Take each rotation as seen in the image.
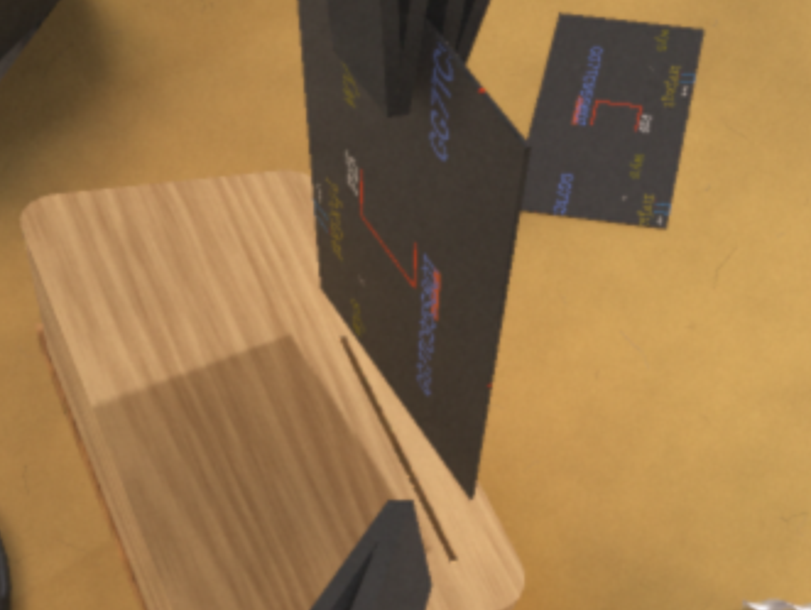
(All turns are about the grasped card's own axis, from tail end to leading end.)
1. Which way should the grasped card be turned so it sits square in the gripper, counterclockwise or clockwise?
Clockwise
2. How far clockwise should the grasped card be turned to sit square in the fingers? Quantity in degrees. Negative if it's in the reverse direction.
3
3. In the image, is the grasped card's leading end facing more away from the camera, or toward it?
Away
